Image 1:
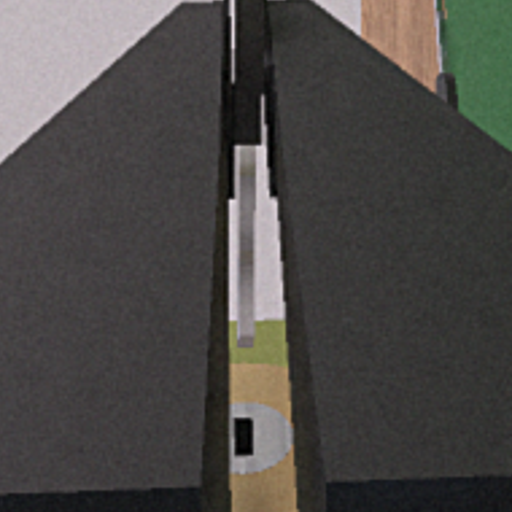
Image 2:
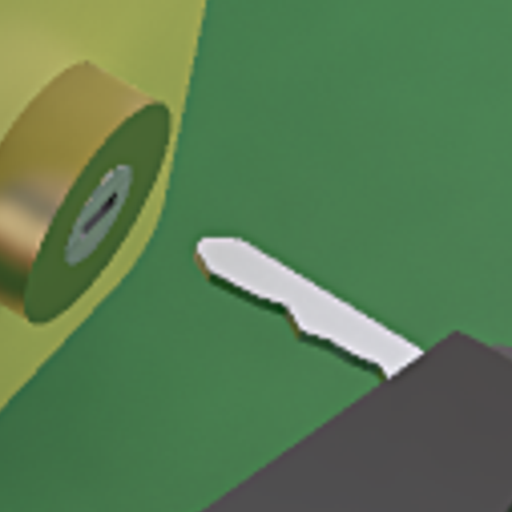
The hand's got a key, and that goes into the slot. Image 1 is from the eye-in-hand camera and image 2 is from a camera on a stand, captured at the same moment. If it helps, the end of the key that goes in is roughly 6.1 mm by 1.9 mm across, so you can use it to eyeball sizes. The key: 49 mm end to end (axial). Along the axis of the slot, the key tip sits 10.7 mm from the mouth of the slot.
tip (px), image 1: [245, 342]
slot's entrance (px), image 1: [243, 436]
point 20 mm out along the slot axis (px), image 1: [237, 295]
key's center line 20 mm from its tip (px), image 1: [246, 196]
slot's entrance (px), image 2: [98, 215]
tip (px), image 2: [199, 247]
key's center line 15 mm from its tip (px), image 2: [317, 320]
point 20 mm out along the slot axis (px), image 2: [254, 307]
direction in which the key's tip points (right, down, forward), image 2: [-0.78, -0.54, 0.31]
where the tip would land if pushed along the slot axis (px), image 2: [116, 199]
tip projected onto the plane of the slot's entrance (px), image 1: [248, 416]

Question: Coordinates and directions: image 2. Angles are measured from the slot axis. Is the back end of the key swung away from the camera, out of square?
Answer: Yes

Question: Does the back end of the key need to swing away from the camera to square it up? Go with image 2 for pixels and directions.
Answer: No

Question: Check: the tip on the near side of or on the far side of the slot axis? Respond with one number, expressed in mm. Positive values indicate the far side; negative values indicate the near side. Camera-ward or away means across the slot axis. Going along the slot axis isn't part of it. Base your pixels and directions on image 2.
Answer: 3
